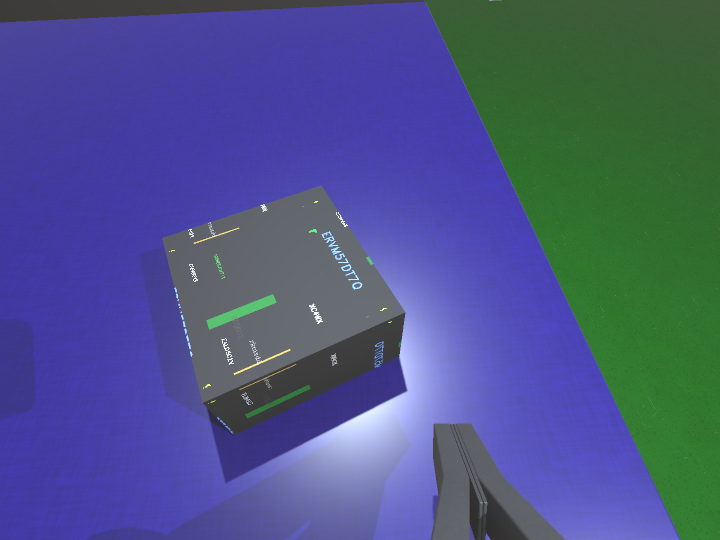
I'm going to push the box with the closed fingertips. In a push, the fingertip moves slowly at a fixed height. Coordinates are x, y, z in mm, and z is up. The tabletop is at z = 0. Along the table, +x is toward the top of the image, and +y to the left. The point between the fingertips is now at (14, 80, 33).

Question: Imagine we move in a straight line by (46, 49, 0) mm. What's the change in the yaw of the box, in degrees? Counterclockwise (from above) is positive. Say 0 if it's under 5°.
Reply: 0
